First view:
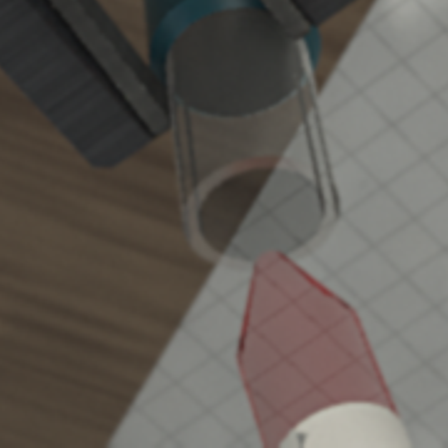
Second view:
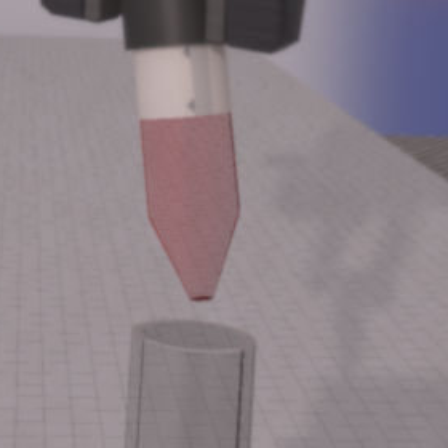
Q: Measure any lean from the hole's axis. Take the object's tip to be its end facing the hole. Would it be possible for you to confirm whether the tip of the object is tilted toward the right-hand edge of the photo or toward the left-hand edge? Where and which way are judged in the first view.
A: It is tilted toward the left-hand edge.

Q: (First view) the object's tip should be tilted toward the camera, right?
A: yes

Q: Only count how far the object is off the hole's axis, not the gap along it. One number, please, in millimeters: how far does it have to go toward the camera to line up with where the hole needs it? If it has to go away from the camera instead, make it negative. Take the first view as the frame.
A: +1.8 mm

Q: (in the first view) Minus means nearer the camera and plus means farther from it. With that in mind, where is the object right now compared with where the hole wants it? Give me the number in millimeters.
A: +1.8 mm

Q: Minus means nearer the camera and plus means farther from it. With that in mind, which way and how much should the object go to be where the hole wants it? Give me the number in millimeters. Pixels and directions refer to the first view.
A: -1.8 mm
